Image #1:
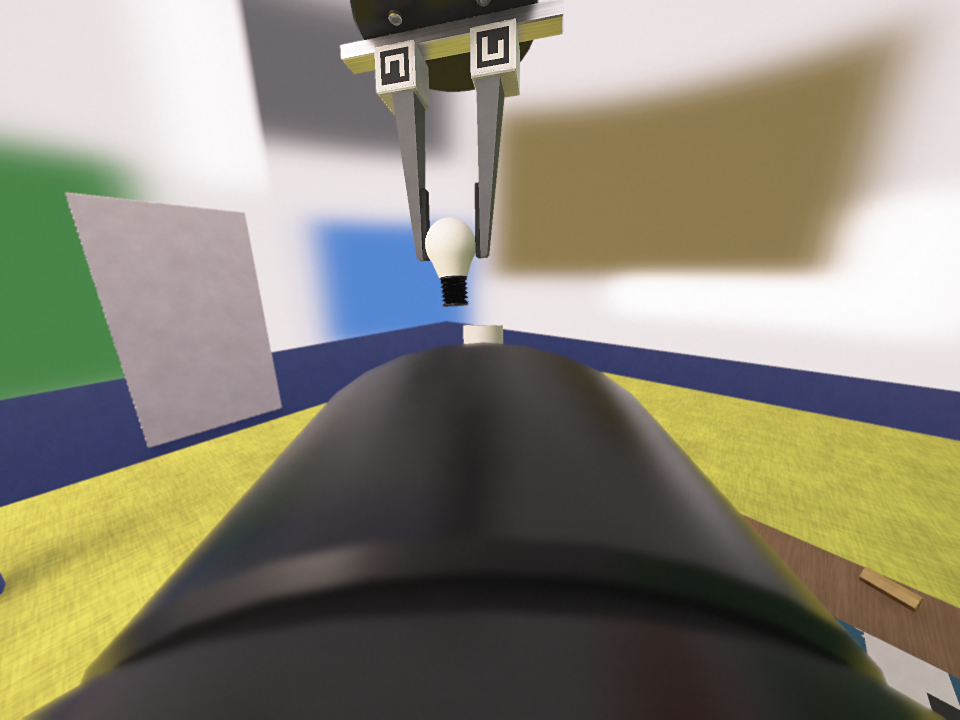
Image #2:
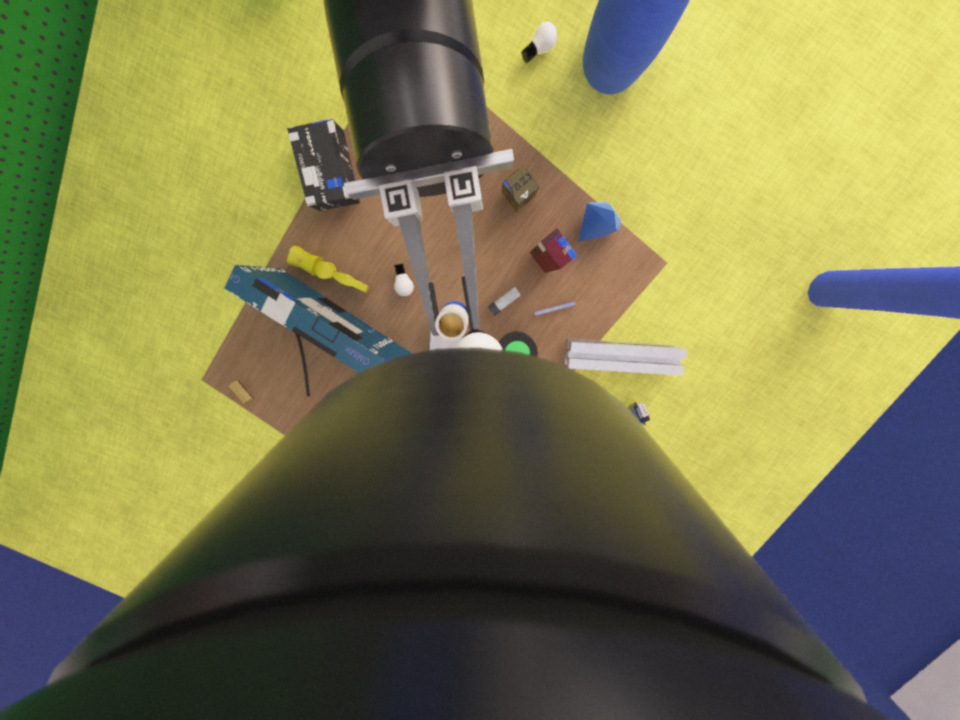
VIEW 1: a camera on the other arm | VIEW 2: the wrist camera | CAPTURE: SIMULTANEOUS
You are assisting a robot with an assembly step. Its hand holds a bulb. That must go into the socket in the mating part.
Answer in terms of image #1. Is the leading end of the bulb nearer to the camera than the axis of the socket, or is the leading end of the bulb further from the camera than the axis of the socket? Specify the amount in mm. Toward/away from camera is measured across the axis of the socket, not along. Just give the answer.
8 mm further
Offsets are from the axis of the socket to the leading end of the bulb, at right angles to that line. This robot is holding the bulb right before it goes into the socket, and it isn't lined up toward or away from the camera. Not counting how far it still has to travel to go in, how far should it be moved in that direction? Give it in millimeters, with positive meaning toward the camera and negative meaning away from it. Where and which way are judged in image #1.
+8 mm
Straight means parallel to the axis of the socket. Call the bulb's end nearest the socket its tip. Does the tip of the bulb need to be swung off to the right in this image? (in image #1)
No.
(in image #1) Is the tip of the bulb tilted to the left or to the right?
The tip is tilted to the right.
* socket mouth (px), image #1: (483,325)
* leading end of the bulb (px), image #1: (455,305)
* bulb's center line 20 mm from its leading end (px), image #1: (451,258)
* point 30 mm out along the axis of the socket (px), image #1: (482,250)
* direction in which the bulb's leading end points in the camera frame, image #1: [0.07, 0.99, 0.12]
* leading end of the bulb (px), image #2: (476,340)
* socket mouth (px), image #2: (451,325)
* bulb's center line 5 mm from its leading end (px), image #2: (476,343)
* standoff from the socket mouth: 8 mm
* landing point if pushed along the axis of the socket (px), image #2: (476,335)
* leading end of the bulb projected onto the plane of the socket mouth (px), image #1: (456,325)
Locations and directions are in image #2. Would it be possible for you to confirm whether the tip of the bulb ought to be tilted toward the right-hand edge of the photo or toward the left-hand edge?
It ought to be tilted toward the right-hand edge.
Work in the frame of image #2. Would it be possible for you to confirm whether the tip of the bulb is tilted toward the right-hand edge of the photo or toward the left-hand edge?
It is tilted toward the left-hand edge.
